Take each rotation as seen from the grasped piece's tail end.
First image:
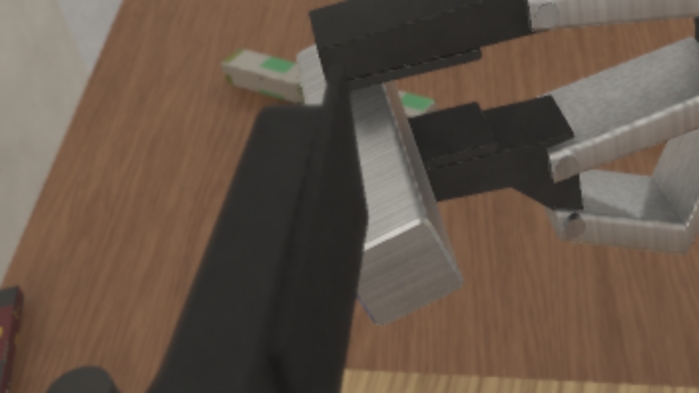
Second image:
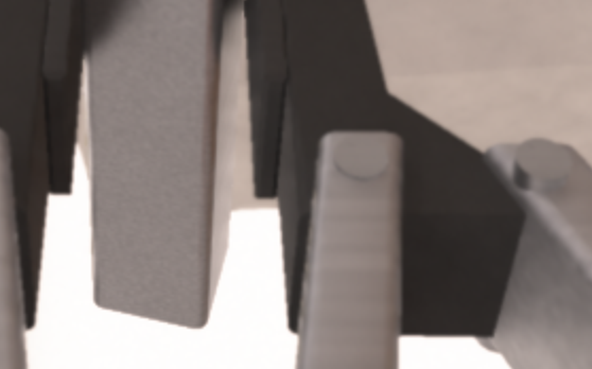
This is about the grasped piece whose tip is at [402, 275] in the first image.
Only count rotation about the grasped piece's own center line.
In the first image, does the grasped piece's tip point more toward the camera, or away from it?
Toward

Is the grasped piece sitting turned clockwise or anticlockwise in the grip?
Clockwise

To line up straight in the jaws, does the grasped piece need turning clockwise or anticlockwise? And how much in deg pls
14° anticlockwise
